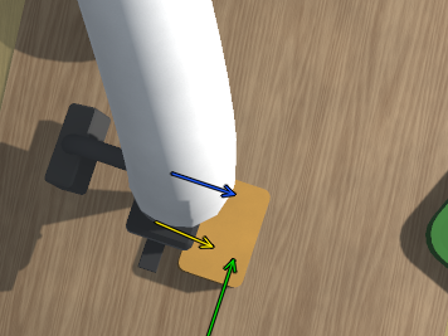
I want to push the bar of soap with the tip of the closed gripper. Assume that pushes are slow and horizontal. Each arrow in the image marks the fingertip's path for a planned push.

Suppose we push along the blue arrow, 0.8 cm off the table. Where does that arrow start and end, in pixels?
From [172, 173] to [233, 194]

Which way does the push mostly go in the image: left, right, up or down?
right

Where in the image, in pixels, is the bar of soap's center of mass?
[223, 230]

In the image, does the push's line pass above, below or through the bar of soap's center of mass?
Above it

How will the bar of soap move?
It slides, and turns clockwise by about 30° (seen from above).
